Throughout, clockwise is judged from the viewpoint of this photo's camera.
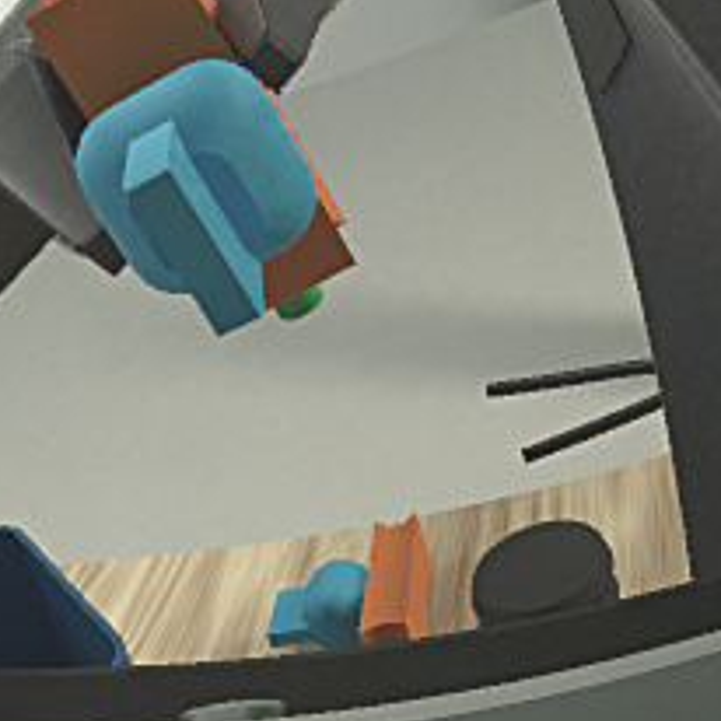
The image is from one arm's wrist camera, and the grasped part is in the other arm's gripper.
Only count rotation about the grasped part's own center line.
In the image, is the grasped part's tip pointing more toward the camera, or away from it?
toward
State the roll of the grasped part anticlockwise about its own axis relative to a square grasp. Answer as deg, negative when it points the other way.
-19
